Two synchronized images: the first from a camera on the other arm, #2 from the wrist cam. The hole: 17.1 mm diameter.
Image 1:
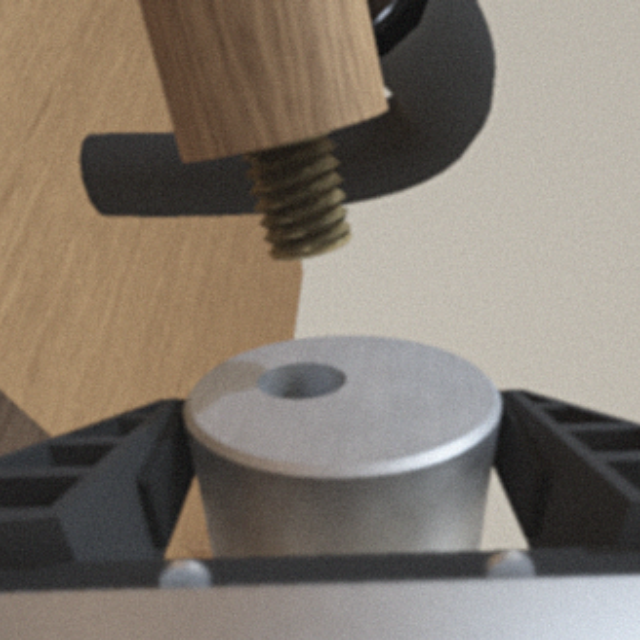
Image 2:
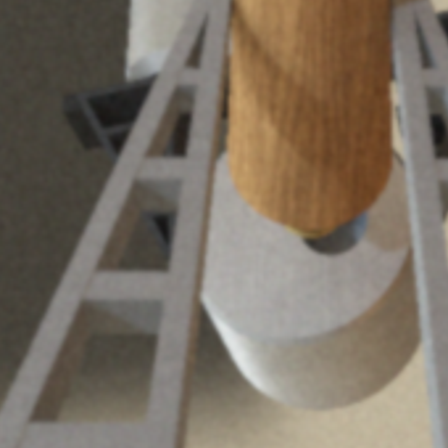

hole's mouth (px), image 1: (301, 379)
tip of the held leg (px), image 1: (310, 247)
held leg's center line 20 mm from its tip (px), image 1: (280, 119)
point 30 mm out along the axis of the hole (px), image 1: (290, 206)
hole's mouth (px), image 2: (332, 219)
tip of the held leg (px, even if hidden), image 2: (310, 205)
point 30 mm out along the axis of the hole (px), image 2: (310, 148)
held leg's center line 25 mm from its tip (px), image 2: (310, 129)
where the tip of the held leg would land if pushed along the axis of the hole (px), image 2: (327, 256)
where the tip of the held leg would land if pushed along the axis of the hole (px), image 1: (316, 362)

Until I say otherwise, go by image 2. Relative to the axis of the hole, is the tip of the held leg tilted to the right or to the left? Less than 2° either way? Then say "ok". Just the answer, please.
left

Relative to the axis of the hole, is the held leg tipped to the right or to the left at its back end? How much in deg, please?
right, 11°

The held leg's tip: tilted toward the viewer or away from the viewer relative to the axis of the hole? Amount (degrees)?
toward, 1°

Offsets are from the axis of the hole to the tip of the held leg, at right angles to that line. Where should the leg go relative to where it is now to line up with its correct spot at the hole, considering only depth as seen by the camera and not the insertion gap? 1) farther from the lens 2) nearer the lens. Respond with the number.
1

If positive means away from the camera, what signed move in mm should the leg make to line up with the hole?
+7.8 mm
